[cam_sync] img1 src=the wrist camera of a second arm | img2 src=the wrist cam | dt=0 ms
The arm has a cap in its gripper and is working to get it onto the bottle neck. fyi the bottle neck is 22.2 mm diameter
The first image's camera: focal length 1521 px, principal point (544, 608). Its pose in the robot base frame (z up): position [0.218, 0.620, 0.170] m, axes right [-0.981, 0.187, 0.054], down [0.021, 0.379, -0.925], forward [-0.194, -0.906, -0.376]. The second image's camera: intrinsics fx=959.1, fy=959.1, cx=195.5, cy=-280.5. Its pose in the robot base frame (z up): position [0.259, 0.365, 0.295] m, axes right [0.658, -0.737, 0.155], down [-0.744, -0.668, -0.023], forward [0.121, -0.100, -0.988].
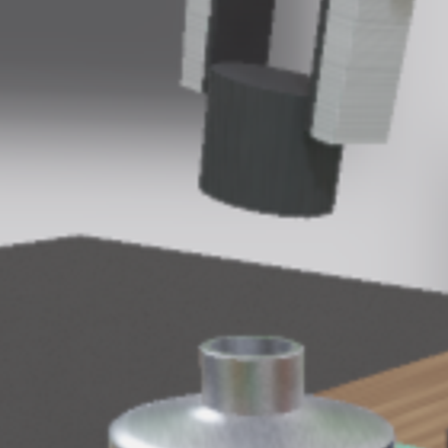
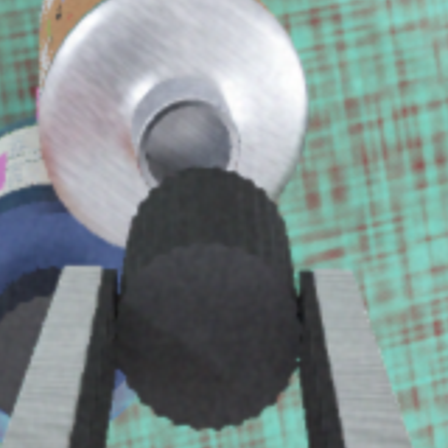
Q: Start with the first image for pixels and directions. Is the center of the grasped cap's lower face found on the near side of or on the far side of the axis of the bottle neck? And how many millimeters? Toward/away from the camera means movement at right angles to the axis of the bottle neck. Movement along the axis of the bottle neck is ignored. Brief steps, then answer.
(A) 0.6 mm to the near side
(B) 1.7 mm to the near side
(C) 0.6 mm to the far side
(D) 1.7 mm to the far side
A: The first image: leading end at (266, 198), bottle neck at (252, 346)
The second image: leading end at (207, 247), bottle neck at (189, 150)
Let g be the gap along the axis, d the offset away from the first image's camera, and s the offset to the right in the first image
s ≈ 3.6 mm
In the first image it looks 31.0 mm out along the axis: 0.98 g + 0.22 d = 31.0
In the second image it looks 15.7 mm out along the axis: 0.41 g + 0.8 d + 0.43 s = 15.7
Solving: g = 31.3 mm, d = 1.7 mm
Answer: D
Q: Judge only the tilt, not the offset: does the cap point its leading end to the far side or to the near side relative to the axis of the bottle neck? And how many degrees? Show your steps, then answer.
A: If it were straight, the cap would be seen about 83° from end-on
It's seen about 77° from end-on
Its rear end leans 83 - 77 = 6° to the near side, so its leading end points to the far side
Answer: 6° to the far side
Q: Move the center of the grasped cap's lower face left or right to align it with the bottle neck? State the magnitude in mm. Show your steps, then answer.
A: Leading end at (266, 198), bottle neck at (252, 346)
Gap along the axis ≈ 31.4 mm
Pushed straight on, it lands at (268, 344)
Its miss has a component of 16.7 px right
Scale that way ≈ 4.64 px/mm
Offset = 16.7 / 4.64 = 3.6 mm
Answer: 3.6 mm left
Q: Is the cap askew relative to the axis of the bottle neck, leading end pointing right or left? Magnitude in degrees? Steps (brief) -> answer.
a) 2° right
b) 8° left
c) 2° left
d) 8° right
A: Leading end at (266, 198)
20 mm back along its center line: (278, 101)
If it were straight, that would be at (265, 99)
The difference has a component of 13.3 px right
At about 4.92 px/mm, that's 13.3 / 4.92 = 2.7 mm
Its rear end leans asin(2.7 / 20) = 8° that way, so its leading end points left
Answer: b
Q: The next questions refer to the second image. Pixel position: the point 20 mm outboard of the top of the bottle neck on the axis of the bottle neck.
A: (204, 195)
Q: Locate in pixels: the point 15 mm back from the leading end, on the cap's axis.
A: (207, 298)
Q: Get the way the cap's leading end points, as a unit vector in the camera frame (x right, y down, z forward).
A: [0.01, 0.00, 1.00]
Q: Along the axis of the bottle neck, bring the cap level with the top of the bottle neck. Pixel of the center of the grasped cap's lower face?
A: (182, 168)
